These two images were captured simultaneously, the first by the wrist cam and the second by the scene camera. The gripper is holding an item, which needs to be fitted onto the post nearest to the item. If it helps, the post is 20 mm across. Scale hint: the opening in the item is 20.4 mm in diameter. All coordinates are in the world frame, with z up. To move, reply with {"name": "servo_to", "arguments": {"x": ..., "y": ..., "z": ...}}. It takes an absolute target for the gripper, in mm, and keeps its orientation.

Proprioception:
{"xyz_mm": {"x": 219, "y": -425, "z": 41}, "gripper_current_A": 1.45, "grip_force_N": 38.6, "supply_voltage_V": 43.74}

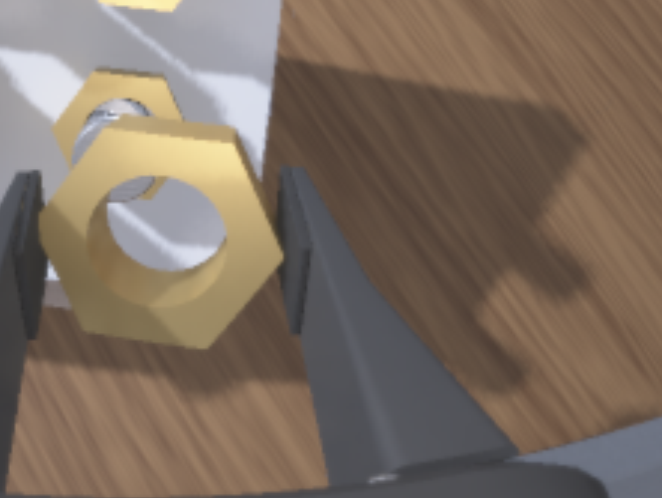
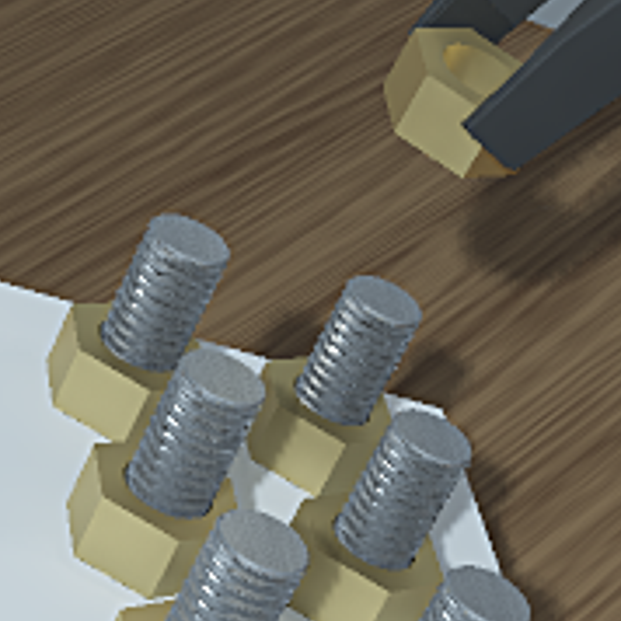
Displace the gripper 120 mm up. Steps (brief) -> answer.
Now at {"x": 219, "y": -425, "z": 41}
Move by {"x": 0, "y": 0, "z": 120}
x: 219 + 0 = 219
y: -425 + 0 = -425
z: 41 + 120 = 161
So: {"name": "servo_to", "arguments": {"x": 219, "y": -425, "z": 161}}
